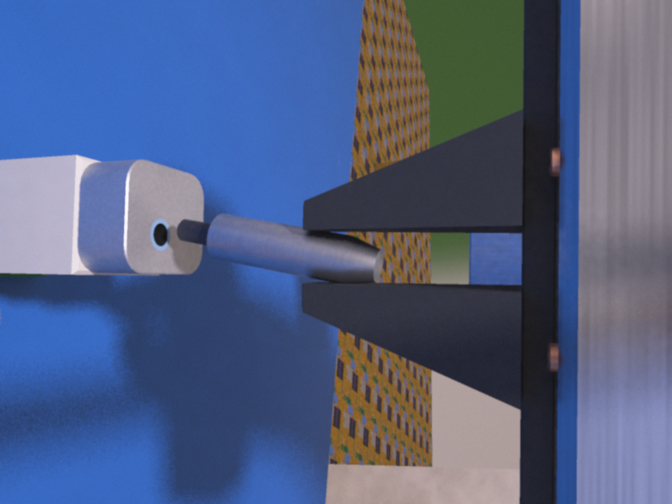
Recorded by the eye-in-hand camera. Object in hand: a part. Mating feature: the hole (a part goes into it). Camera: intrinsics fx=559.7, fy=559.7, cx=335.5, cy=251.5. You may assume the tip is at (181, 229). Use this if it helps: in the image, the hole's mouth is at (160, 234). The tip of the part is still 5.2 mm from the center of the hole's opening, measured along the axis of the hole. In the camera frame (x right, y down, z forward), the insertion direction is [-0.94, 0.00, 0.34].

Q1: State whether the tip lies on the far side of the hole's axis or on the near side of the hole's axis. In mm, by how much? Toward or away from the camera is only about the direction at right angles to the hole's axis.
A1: Far side, 1 mm
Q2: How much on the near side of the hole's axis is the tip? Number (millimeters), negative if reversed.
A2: -1
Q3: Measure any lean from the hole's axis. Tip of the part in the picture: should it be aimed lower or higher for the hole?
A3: lower
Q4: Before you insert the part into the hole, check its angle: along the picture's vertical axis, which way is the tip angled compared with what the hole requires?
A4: Up
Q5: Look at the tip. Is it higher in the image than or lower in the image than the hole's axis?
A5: Higher
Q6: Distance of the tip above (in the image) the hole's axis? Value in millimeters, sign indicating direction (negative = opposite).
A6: 1
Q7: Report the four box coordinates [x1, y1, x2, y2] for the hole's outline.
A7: [153, 223, 167, 246]
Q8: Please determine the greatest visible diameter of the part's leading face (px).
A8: 15 px
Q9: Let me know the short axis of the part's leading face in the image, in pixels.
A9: 9 px
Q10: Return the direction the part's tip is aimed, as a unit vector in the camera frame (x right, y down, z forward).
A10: [-0.93, -0.17, 0.32]
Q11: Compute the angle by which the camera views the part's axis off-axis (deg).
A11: 56°
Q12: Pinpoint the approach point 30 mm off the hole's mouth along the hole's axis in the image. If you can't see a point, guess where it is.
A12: (269, 233)
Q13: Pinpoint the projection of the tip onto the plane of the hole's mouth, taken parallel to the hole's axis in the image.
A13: (163, 229)
